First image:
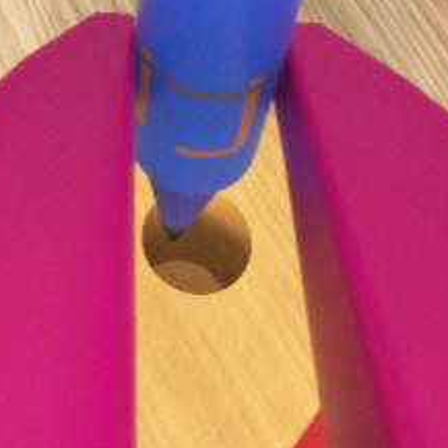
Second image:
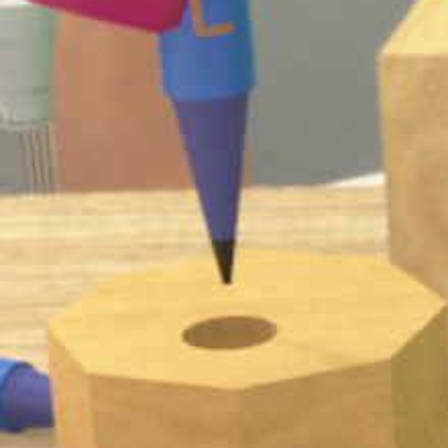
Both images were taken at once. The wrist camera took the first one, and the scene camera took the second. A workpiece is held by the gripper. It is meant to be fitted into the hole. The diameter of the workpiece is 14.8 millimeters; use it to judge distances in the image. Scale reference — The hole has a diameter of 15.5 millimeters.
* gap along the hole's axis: 0.0067 m
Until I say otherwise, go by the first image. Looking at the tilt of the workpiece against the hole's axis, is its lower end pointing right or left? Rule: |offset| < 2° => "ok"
ok
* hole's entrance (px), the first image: (196, 239)
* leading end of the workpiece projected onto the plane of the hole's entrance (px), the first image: (169, 254)
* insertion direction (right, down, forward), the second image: [0.09, 0.96, 0.27]
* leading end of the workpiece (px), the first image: (172, 236)
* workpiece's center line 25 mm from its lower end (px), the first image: (186, 159)
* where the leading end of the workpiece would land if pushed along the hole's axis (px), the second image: (230, 323)
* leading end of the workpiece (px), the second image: (227, 283)
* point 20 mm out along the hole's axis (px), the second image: (220, 212)
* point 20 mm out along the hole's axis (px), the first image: (209, 181)
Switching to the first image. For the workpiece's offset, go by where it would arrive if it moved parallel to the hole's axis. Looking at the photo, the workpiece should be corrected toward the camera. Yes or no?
No
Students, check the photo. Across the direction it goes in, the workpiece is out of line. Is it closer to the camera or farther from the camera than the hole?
Closer
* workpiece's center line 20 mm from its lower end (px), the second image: (216, 163)
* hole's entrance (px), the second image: (229, 332)
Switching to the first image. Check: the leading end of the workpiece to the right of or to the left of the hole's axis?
left
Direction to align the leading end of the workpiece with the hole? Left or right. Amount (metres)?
0.0033 m right
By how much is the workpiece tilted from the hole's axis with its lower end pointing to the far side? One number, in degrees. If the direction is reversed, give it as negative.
1
